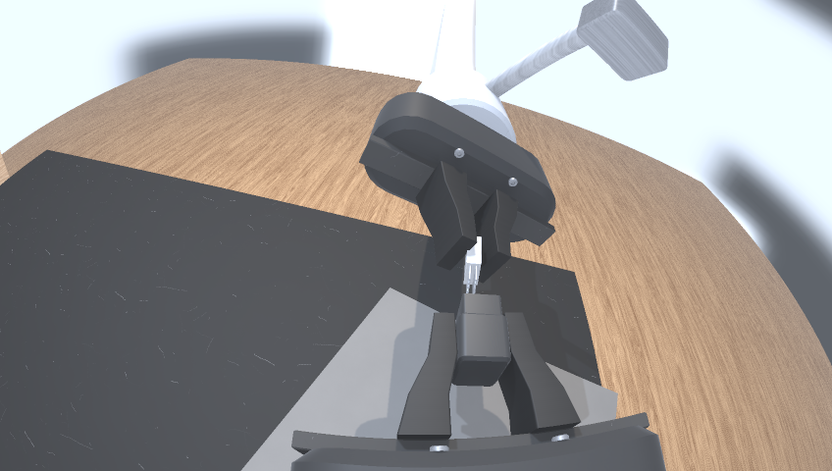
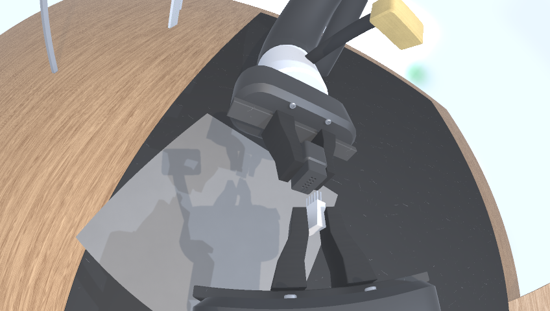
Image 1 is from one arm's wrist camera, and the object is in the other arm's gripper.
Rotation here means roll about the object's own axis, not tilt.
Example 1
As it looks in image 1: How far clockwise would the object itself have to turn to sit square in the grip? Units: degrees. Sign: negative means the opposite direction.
+29.0
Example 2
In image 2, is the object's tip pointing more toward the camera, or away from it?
Away
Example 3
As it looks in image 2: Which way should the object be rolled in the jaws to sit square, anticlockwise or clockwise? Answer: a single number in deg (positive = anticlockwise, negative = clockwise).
+29.0
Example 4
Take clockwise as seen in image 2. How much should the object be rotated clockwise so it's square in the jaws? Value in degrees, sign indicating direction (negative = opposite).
-29.0
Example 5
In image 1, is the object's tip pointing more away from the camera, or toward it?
Toward
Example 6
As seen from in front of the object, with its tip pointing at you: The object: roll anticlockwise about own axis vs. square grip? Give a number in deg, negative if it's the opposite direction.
+29.0
